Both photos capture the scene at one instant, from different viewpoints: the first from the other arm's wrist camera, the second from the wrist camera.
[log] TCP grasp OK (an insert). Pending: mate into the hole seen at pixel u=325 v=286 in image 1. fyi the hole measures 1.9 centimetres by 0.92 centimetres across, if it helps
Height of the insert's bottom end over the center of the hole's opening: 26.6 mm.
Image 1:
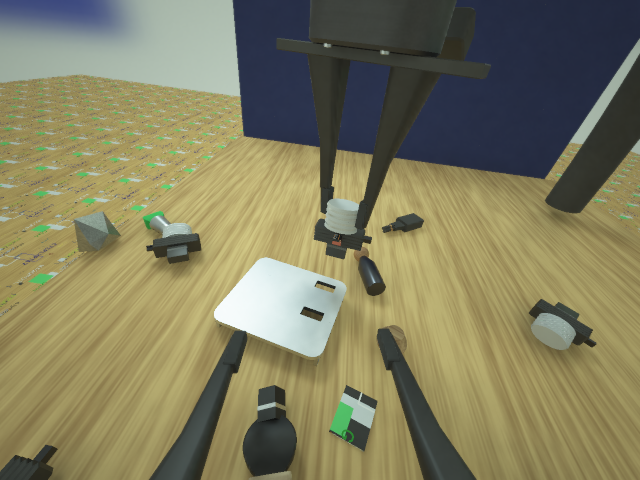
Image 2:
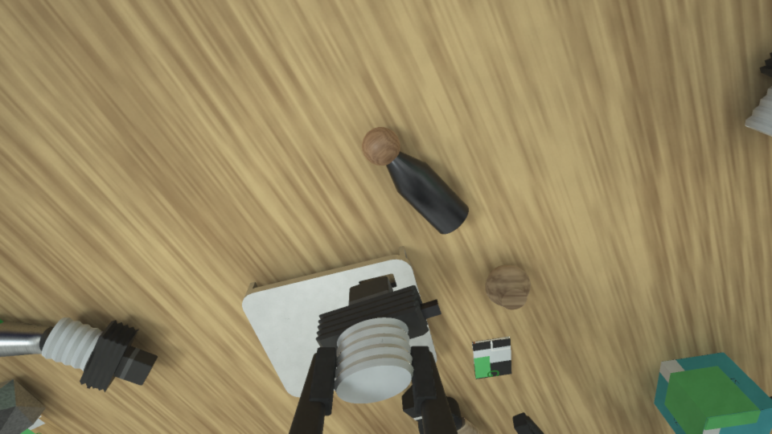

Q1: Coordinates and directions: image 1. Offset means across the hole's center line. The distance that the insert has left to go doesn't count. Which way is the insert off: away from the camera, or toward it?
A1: away
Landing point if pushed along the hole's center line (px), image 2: [370, 256]
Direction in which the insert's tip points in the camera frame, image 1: [-0.11, 0.77, 0.63]
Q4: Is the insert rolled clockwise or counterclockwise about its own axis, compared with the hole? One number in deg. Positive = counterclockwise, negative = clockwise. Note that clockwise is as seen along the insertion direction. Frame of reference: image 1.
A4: 5
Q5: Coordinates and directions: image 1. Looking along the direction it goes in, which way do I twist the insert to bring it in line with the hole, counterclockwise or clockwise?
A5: Twist it 5° clockwise.
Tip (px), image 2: [371, 288]
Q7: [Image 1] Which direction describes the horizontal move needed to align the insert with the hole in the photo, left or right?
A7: Left
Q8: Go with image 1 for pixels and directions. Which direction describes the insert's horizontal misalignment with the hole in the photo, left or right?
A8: Right
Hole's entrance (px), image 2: [377, 284]
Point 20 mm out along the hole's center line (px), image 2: [378, 308]
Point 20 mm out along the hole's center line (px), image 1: [327, 271]
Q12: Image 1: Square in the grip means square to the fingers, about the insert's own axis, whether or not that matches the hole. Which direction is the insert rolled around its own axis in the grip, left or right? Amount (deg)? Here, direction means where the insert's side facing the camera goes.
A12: Right, 20 degrees
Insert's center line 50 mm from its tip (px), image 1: [344, 208]
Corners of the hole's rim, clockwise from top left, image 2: [358, 281], [393, 273], [397, 286], [363, 294]
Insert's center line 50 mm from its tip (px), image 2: [373, 376]
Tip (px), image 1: [335, 254]
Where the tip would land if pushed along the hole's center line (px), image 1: [332, 274]
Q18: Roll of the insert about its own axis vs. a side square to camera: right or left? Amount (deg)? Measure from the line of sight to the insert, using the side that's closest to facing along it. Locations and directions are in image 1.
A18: Left, 5 degrees
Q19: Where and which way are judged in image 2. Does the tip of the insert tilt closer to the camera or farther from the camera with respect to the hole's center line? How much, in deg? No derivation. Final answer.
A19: Closer, 1 degree
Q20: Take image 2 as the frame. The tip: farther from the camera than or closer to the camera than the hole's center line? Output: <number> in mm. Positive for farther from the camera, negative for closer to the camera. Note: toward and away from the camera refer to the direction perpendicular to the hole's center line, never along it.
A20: -18
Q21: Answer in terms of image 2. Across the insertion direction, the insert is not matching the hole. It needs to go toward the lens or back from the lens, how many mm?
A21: Back from the lens, 18 mm.
